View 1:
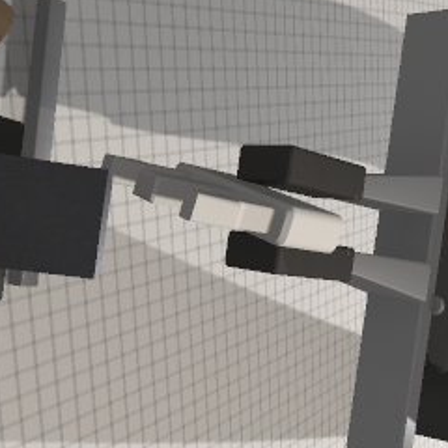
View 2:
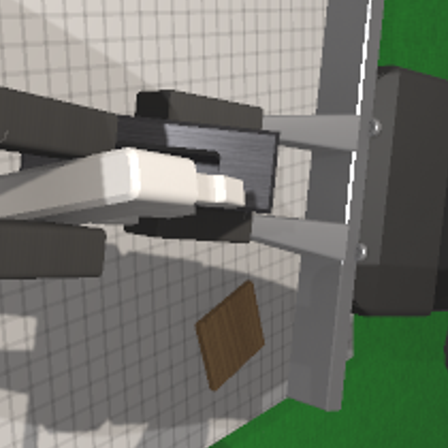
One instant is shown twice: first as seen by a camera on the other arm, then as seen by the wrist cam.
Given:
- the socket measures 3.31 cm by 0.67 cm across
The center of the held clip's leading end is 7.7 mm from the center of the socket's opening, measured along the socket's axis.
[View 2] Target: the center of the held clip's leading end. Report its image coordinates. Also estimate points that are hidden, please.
(182, 203)
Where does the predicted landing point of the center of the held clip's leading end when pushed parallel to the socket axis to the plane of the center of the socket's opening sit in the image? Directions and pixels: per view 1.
(103, 178)
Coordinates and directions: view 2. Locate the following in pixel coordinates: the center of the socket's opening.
(140, 159)
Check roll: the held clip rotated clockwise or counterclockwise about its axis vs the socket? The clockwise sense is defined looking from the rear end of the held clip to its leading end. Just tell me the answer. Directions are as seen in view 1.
counterclockwise
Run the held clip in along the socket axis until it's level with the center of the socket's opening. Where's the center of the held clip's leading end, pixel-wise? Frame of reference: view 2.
(183, 203)
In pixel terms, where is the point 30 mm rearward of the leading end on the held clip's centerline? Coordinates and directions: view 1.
(251, 206)
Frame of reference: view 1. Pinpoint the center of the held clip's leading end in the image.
(144, 184)
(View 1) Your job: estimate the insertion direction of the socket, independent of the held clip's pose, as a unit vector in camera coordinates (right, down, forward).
[-0.97, -0.13, -0.20]
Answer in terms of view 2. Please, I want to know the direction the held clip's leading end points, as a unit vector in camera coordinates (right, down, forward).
[0.48, 0.03, 0.88]
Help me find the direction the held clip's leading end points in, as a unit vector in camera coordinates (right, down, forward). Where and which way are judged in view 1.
[-0.72, -0.10, -0.69]
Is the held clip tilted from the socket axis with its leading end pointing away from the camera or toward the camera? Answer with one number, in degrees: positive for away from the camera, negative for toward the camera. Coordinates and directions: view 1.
-32
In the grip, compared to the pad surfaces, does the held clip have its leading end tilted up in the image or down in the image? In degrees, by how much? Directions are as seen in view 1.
0 deg
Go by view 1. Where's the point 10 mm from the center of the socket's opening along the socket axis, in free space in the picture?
(143, 229)
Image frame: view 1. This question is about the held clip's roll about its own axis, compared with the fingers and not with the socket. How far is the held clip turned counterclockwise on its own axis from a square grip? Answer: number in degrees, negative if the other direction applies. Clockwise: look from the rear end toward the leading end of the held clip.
13
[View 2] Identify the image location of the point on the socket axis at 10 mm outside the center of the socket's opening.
(135, 156)
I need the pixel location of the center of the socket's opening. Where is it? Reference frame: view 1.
(92, 222)
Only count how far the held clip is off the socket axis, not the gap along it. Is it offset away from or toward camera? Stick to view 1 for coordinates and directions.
Toward
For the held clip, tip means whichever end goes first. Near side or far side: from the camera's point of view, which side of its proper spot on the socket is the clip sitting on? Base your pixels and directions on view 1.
Near side
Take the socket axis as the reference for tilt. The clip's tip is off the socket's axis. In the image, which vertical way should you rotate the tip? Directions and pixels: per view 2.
Up
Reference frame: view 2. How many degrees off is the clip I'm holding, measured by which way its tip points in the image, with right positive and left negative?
32°
